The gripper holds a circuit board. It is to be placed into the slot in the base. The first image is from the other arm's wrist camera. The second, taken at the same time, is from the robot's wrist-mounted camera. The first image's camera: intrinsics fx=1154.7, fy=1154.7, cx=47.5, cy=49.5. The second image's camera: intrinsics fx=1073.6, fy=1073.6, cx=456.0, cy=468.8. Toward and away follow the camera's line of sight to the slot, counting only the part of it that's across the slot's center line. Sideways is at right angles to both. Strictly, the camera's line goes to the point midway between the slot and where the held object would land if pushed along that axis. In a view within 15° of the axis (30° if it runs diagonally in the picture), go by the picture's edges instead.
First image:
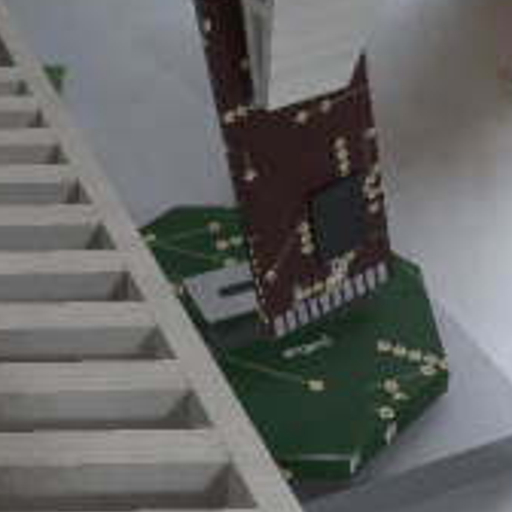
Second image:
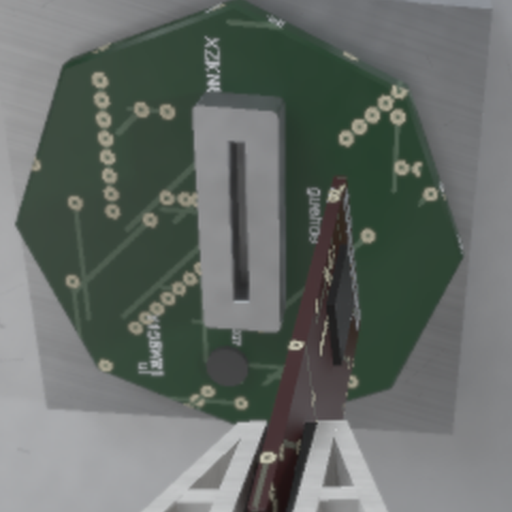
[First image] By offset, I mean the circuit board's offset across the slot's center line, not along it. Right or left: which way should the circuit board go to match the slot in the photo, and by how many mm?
Left, 7.4 mm
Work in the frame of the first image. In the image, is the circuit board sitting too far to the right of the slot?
Yes
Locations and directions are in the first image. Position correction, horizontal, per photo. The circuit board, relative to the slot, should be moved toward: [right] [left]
Left
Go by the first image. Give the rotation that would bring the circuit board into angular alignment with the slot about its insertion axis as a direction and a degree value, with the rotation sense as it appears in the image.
clockwise 5.5 deg
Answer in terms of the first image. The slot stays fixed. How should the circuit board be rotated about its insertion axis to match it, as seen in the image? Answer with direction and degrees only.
clockwise 5.5 degrees
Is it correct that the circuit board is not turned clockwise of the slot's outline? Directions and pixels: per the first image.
Yes
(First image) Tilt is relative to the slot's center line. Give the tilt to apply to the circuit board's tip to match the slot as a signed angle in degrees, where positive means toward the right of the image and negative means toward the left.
-9.4°
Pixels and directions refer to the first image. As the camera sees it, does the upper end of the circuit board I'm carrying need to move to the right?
Yes
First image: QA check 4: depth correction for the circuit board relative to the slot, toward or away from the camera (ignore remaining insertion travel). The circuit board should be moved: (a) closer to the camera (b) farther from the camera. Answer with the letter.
b
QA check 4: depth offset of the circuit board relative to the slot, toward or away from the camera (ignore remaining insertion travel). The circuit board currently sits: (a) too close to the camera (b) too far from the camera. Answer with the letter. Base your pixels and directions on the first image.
a
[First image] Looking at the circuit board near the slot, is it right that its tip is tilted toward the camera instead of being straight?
No
